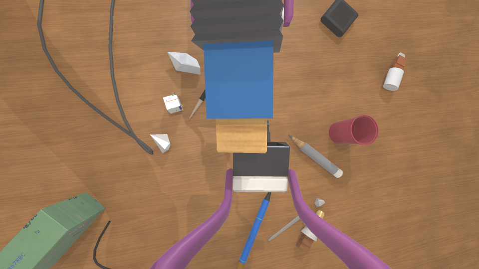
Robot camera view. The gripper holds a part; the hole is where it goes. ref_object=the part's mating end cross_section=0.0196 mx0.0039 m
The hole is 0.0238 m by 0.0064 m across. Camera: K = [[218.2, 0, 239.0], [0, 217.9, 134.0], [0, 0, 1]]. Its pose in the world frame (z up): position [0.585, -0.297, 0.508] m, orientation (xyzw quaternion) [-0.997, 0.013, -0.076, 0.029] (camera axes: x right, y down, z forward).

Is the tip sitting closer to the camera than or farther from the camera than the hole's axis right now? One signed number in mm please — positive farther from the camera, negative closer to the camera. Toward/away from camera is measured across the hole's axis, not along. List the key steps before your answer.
Tip at [242, 151], hole at [260, 143]
Gap along the axis ≈ 1.4 mm
Pushed straight in, it lands at [242, 155]
Its miss has a component of 11.8 px closer to the camera
Scale that way ≈ 0.62 px/mm
Offset = 11.8 / 0.62 = 19.0 mm
Final answer: -19.0

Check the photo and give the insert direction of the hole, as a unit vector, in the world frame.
[0.00, -0.96, -0.27]

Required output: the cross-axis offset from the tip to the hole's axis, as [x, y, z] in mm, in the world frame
[11.9, 4.5, -16.0]

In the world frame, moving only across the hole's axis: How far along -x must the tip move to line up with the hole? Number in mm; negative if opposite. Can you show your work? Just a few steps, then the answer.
Move right ≈ 8.1 mm, along [0.98, -0.06, 0.21]
Move farther from the camera ≈ 18.8 mm, along [0.22, 0.26, -0.94]
x: 8.1 × 0.98 + 18.8 × 0.22 = 12.1 mm
Final answer: -12.1

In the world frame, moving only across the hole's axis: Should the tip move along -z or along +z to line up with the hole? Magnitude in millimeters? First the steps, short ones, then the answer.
Move right ≈ 8.1 mm, along [0.98, -0.06, 0.21]
Move farther from the camera ≈ 18.8 mm, along [0.22, 0.26, -0.94]
z: 8.1 × 0.21 + 18.8 × -0.94 = -16.0 mm
Final answer: 16.0 mm -z

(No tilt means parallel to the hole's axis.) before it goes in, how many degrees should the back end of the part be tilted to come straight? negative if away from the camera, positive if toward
+3°

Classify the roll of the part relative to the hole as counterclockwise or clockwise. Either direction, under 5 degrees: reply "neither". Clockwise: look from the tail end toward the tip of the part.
clockwise

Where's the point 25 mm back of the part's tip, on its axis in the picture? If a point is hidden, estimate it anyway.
[241, 87]

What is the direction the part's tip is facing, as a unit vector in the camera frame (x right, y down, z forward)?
[0.02, 0.99, 0.16]

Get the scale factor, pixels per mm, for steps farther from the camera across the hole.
0.5

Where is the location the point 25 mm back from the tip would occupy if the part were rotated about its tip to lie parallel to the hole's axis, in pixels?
[243, 87]
